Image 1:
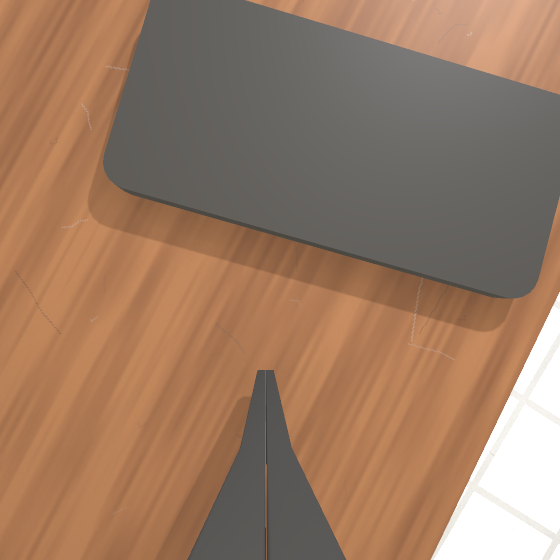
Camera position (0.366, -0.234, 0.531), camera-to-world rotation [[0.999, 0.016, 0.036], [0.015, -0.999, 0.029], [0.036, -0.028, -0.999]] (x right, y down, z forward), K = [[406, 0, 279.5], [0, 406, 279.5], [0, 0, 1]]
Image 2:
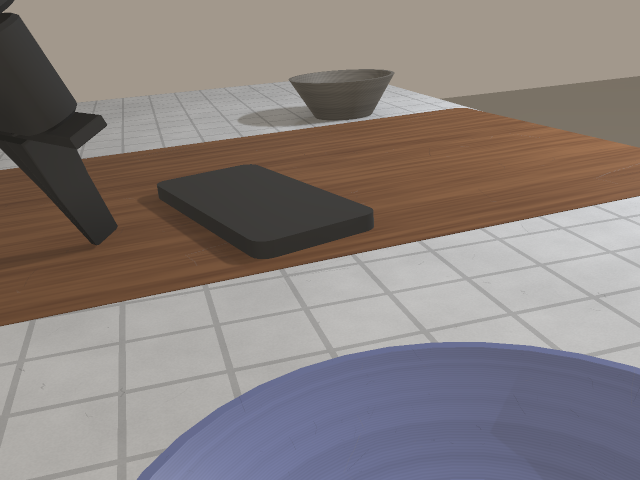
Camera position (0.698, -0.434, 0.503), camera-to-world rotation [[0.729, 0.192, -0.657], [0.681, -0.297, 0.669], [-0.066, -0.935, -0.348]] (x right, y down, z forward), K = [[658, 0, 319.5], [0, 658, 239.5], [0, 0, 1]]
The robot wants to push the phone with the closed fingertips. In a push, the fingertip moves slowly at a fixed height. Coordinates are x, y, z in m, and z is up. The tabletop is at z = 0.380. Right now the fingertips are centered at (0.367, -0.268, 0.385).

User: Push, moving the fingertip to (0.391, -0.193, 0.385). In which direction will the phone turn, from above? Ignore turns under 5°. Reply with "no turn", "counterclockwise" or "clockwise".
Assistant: no turn

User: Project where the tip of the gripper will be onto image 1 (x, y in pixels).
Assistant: (334, 179)

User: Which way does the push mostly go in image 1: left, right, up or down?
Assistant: up

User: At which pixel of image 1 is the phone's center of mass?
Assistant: (343, 145)

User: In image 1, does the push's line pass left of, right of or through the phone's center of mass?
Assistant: Through it

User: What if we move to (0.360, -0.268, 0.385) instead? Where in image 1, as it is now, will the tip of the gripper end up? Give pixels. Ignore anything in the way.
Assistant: (246, 386)
